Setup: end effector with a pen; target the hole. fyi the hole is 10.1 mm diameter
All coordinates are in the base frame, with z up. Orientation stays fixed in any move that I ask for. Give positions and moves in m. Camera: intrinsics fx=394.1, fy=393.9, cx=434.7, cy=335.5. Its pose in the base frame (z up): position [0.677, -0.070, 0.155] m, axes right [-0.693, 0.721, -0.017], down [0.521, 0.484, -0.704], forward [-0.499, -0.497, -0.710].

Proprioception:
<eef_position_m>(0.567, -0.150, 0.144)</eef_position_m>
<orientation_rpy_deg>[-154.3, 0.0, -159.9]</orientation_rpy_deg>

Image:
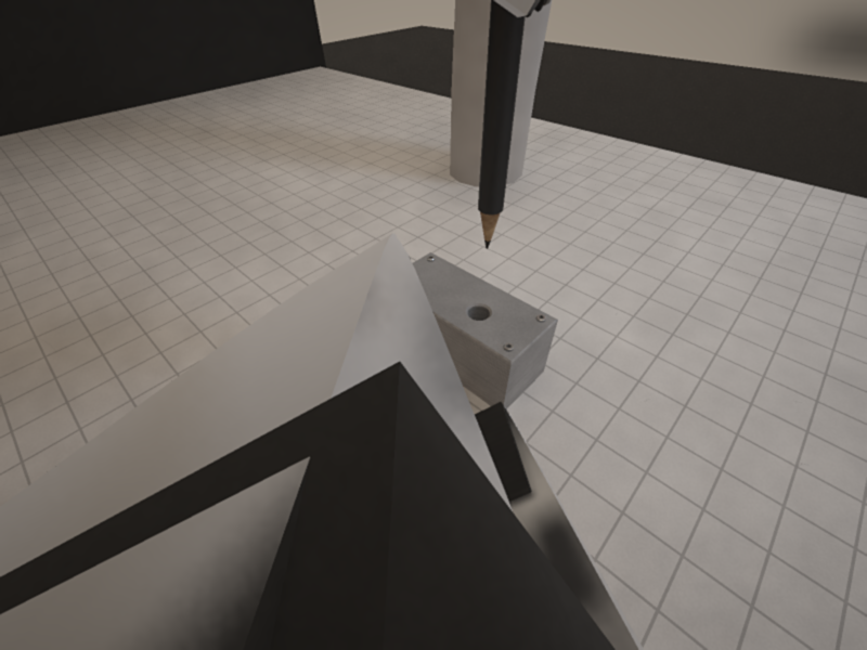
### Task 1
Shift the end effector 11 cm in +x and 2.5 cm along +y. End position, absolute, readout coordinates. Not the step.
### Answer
(0.677, -0.125, 0.144)
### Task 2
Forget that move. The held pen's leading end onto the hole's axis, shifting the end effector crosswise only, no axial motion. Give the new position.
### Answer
(0.570, -0.149, 0.144)
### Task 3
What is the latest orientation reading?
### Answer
[-154.3, 0.0, -159.9]
